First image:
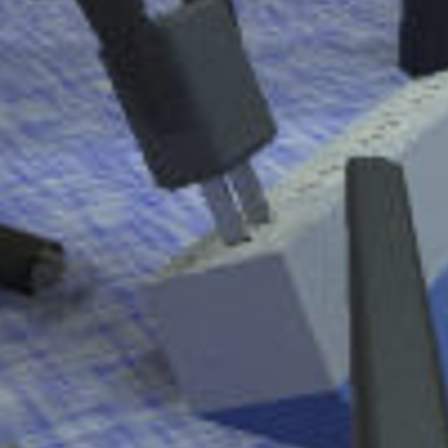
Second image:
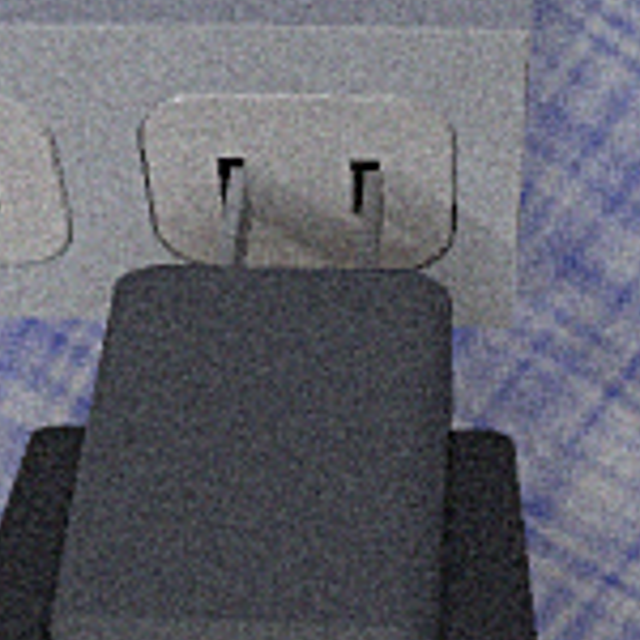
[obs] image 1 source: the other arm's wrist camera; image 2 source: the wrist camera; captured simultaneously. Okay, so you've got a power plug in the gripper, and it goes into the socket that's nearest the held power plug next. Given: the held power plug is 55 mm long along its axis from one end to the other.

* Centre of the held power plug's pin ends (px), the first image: [250, 232]
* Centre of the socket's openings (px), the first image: [251, 232]
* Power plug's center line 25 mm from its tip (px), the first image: [208, 134]
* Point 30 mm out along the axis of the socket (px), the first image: [204, 114]
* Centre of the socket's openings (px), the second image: [299, 187]
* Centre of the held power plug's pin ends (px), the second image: [308, 188]
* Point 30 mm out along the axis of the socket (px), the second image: [271, 441]
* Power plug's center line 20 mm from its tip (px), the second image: [287, 356]
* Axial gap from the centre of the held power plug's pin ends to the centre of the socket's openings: 0.4 mm
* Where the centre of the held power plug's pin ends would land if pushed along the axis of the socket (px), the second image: [309, 185]
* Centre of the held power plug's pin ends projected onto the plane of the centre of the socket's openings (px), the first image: [250, 233]
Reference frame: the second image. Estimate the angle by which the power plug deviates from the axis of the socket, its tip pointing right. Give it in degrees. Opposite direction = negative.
1
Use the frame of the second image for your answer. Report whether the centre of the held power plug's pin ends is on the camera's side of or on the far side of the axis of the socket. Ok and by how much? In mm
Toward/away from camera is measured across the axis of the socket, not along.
0.4 mm to the camera's side
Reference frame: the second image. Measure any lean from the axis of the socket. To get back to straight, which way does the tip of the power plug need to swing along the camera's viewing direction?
Away from the camera
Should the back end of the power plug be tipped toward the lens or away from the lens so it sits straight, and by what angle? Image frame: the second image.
Toward the lens, 2°
